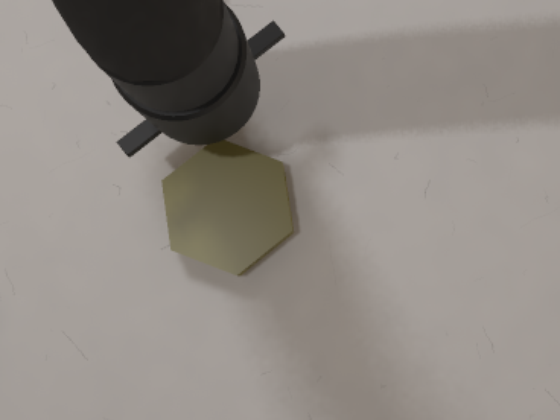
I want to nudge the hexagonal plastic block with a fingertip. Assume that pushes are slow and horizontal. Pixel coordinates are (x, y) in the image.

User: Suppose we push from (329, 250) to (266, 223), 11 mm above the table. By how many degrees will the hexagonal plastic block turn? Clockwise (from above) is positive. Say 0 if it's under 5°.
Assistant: 0
